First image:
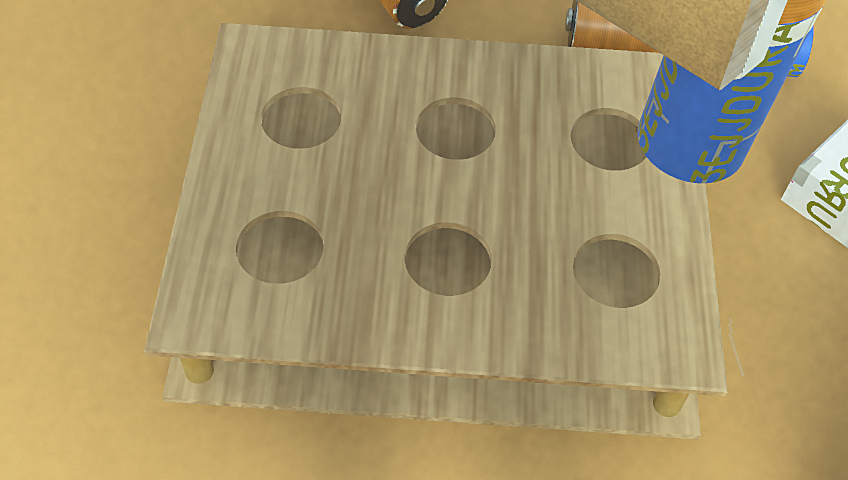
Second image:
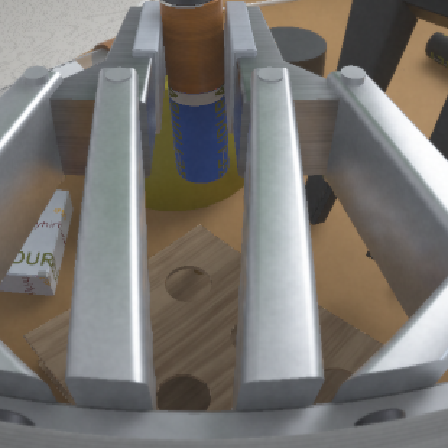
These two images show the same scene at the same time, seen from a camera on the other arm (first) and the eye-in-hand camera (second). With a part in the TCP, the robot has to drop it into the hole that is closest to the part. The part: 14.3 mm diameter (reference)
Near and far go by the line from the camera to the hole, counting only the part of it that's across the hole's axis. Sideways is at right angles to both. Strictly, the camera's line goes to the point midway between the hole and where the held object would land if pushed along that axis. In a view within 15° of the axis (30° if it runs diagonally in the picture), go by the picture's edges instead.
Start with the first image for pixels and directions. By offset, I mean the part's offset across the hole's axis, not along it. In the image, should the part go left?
Yes

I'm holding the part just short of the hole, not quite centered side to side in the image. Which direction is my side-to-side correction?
Leftward.

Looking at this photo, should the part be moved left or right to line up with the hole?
It should be moved left.

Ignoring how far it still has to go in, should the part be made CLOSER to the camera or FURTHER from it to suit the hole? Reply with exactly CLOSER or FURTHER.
FURTHER

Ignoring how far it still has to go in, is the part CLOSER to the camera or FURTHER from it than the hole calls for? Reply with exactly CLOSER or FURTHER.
CLOSER

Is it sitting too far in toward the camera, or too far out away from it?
Too far in toward the camera

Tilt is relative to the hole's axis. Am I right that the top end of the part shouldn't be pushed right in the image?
Yes

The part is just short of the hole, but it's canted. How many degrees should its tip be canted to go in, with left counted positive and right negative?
-2°

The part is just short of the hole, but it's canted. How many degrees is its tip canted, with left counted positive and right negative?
+2°
